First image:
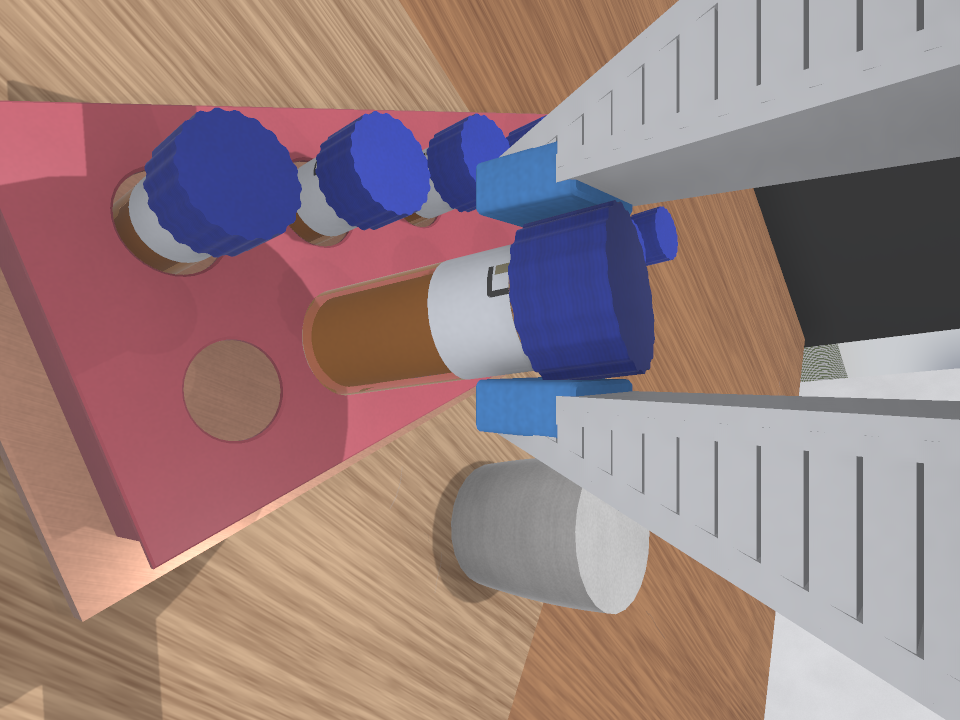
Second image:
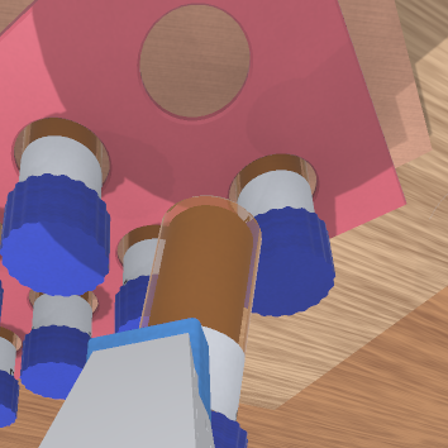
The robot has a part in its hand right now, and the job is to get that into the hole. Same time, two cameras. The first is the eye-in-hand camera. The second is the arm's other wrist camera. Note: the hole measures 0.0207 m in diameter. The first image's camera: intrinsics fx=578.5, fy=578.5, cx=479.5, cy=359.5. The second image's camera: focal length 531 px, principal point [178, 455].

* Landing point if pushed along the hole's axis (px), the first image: [235, 367]
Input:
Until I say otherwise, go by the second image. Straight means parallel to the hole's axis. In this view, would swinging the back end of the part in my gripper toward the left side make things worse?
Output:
Yes
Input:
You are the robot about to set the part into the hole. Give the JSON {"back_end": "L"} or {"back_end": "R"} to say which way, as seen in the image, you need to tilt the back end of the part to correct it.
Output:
{"back_end": "R"}
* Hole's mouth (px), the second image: [195, 70]
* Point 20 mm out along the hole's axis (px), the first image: [291, 379]
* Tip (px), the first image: [337, 343]
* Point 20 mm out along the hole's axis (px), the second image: [200, 146]
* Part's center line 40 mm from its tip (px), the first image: [568, 299]
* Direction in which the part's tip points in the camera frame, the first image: [-0.87, 0.13, 0.48]
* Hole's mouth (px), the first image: [237, 389]
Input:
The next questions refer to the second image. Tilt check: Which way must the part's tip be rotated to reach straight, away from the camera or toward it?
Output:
The tip must be rotated 3° away from the camera.
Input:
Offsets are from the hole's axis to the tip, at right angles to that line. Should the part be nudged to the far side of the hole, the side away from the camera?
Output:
No
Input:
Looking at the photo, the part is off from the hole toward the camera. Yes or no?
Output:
No
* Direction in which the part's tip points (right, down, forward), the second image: [0.16, -0.94, 0.30]
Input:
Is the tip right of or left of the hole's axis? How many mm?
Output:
Right, 1 mm
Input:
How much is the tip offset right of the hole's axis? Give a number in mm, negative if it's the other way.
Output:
1
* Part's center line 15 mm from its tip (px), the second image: [198, 306]
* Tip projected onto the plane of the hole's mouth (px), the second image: [201, 92]
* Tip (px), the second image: [211, 230]
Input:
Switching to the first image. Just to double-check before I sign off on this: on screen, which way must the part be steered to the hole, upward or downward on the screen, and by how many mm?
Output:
Downward, 4 mm
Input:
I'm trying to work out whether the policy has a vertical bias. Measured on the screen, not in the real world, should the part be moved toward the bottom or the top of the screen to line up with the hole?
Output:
Bottom
